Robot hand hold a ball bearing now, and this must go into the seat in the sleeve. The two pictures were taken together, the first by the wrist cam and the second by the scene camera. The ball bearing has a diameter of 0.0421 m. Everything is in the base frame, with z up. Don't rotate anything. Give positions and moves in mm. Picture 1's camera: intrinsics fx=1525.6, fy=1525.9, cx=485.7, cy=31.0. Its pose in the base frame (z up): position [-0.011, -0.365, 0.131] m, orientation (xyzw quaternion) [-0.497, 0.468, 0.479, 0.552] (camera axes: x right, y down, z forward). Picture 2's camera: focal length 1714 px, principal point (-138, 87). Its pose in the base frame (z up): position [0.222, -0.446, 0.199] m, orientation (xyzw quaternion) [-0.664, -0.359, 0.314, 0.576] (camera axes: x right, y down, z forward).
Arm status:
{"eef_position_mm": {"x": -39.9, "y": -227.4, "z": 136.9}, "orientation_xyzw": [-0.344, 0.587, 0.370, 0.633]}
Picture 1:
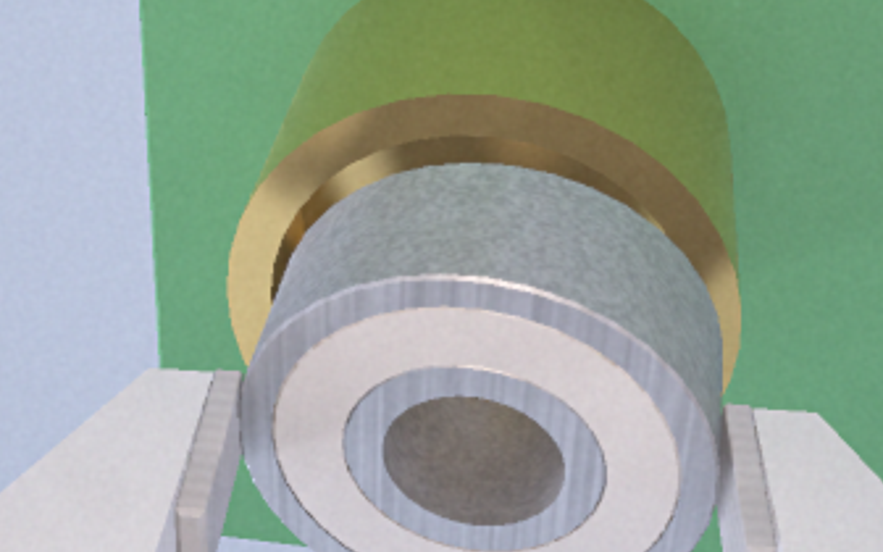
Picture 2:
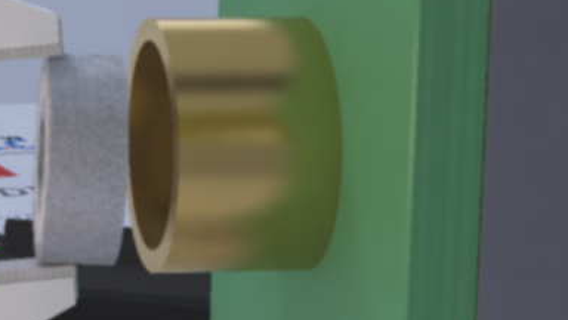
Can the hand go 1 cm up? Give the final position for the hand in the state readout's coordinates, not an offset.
{"x": -39.9, "y": -227.4, "z": 146.9}
